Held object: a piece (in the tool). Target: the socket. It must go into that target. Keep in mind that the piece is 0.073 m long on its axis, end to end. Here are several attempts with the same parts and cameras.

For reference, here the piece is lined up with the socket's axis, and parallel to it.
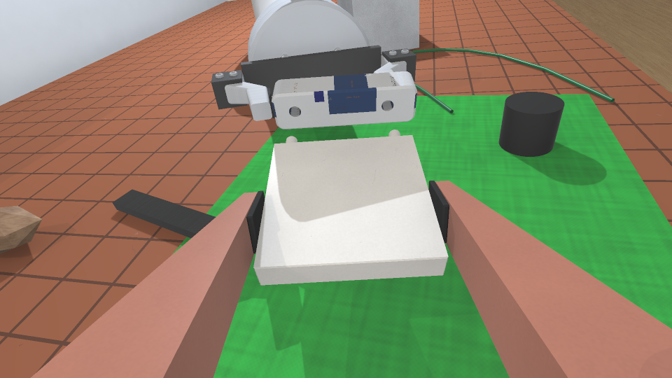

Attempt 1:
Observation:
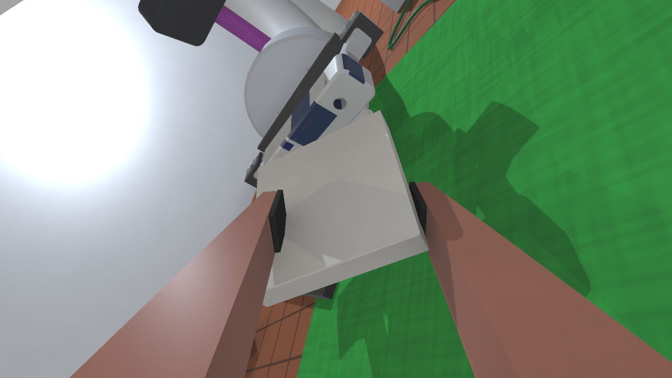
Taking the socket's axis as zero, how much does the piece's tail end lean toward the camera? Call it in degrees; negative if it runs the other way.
-0.2
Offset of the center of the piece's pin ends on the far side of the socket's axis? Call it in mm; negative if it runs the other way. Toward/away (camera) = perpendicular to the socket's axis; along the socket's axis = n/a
-7.7
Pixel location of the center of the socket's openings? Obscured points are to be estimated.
(311, 138)
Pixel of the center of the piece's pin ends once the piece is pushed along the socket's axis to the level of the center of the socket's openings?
(319, 125)
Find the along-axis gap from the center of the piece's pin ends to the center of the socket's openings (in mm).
8.2 mm

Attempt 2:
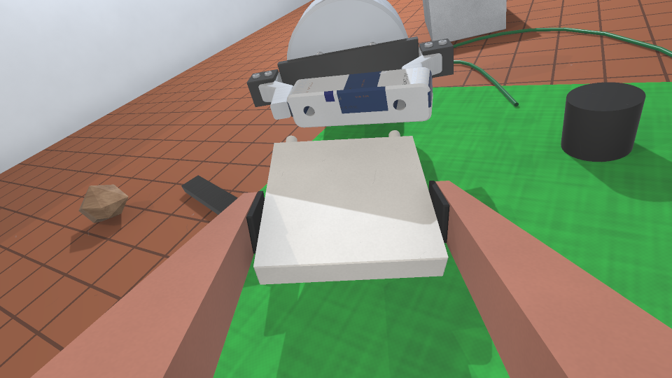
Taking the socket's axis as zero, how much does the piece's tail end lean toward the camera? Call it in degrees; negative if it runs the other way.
6.7
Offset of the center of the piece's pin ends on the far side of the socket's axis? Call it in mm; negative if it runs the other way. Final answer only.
0.0
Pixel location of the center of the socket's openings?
(352, 108)
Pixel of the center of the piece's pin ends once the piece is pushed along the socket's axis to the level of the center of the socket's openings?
(352, 108)
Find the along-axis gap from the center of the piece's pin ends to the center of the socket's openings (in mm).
23.2 mm

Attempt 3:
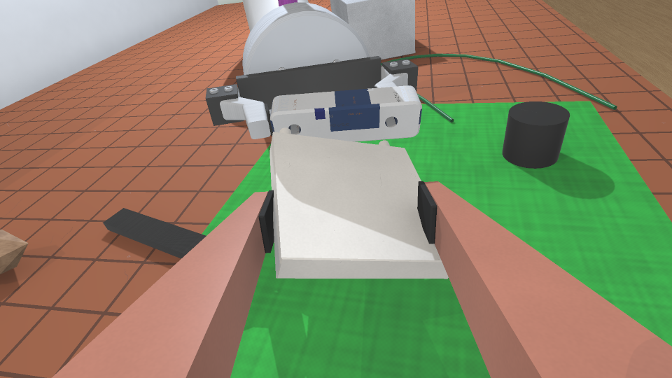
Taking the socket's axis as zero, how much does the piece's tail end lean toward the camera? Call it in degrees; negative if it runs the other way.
0.1
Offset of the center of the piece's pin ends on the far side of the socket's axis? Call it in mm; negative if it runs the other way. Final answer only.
-1.5
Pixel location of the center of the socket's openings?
(343, 125)
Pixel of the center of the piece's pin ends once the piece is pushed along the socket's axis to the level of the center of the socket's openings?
(335, 123)
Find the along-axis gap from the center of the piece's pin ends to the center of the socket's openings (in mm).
11.6 mm

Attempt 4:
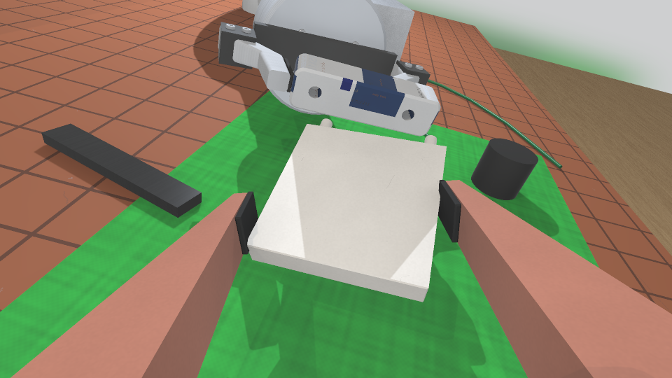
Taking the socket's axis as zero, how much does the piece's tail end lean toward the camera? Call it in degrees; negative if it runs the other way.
-2.7
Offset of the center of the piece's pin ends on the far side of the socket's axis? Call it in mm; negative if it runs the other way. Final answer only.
3.3
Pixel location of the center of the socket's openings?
(362, 104)
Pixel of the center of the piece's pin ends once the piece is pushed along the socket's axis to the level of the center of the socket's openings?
(373, 108)
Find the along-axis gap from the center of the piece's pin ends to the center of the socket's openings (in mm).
18.7 mm

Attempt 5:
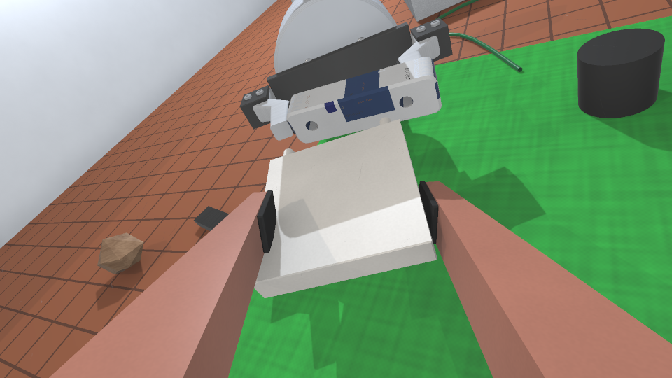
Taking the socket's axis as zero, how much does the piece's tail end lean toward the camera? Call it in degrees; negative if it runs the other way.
6.7
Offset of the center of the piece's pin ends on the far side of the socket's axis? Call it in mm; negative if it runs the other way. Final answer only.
4.2
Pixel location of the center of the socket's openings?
(356, 114)
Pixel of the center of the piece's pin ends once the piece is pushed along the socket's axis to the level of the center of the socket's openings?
(337, 119)
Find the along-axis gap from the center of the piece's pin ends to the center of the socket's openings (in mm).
12.6 mm
